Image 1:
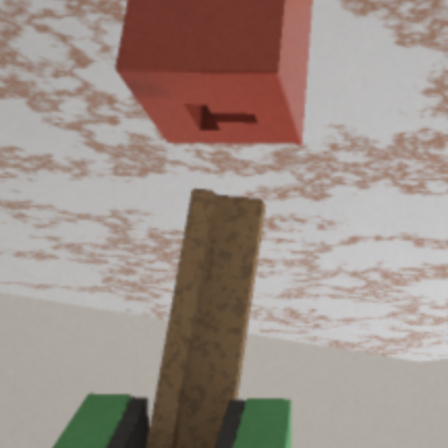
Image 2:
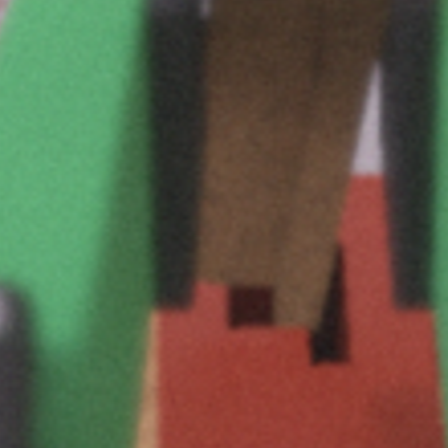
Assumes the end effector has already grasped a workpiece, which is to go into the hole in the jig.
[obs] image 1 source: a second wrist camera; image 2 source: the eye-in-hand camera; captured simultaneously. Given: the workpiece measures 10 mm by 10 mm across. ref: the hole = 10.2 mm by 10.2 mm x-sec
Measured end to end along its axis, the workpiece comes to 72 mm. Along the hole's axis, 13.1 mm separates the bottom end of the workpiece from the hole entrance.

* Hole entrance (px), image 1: (224, 118)
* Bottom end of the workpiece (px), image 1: (232, 197)
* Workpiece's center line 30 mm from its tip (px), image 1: (198, 408)
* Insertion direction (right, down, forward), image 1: [0.02, -0.91, 0.42]
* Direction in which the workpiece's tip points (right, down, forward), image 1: [0.10, -0.95, 0.30]
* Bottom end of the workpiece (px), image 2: (252, 265)
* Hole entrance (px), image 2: (287, 304)
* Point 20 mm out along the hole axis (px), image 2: (286, 235)
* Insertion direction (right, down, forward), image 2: [0.00, 0.50, 0.87]
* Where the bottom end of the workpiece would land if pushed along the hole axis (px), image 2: (255, 309)
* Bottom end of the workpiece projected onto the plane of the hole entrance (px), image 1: (240, 117)
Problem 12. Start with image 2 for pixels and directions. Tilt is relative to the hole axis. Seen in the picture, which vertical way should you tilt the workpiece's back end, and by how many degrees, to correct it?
Down, 7°
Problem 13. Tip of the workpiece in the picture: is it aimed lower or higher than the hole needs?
lower
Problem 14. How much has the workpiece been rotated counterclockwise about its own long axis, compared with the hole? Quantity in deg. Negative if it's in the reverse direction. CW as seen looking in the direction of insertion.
-3
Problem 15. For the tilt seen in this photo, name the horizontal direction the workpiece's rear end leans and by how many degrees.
Right, 4°
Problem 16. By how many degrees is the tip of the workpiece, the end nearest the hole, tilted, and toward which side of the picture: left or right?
4° to the left
